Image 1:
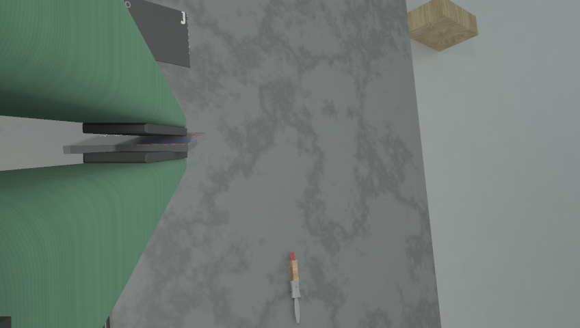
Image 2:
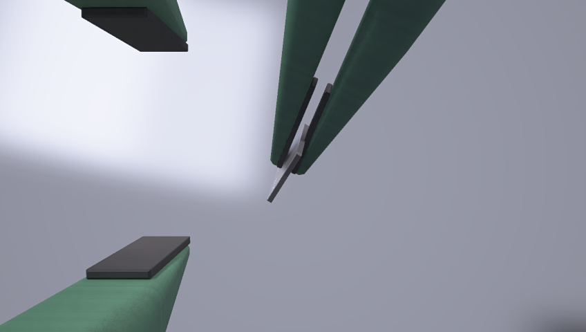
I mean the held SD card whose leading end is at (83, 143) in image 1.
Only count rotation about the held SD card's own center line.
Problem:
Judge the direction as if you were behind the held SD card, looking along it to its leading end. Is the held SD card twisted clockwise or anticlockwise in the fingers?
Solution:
anticlockwise

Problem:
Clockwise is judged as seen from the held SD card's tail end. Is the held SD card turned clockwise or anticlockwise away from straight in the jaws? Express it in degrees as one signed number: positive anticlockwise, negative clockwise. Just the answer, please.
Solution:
8

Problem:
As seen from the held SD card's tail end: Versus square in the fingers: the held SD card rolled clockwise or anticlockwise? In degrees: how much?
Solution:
8 degrees anticlockwise

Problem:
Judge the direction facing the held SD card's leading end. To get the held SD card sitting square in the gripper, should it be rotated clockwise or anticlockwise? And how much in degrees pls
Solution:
8 degrees anticlockwise
